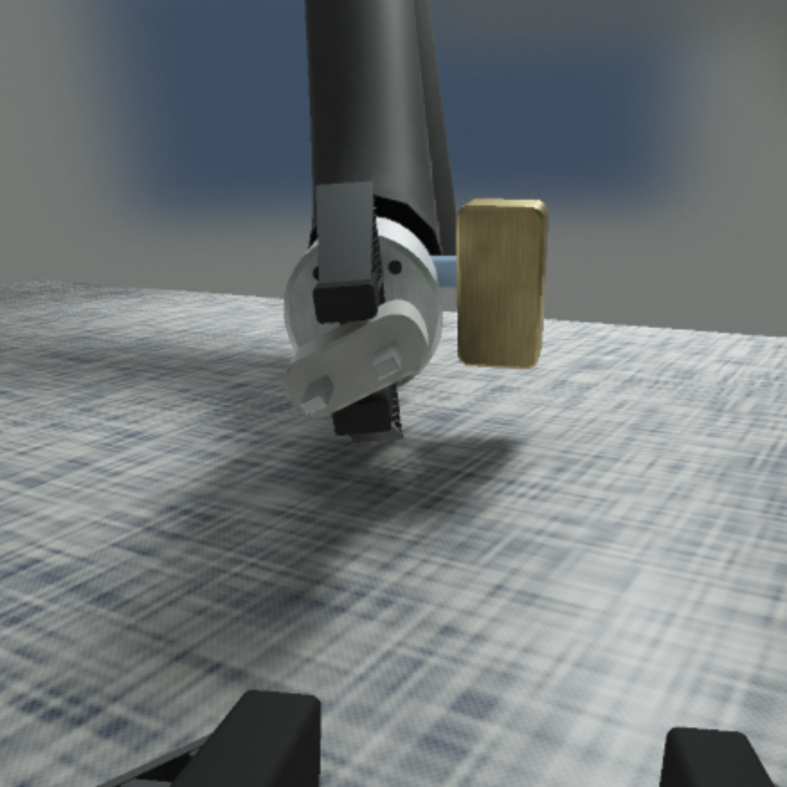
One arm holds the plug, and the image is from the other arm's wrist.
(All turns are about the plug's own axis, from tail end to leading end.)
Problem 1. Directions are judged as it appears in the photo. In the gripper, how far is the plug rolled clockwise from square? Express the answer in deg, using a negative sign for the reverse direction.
-21
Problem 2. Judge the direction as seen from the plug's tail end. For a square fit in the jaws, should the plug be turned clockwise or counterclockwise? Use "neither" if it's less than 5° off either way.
counterclockwise
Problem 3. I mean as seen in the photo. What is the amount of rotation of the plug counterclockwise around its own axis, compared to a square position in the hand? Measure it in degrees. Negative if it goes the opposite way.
21
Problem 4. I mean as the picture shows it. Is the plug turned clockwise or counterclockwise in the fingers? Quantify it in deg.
counterclockwise, 21°
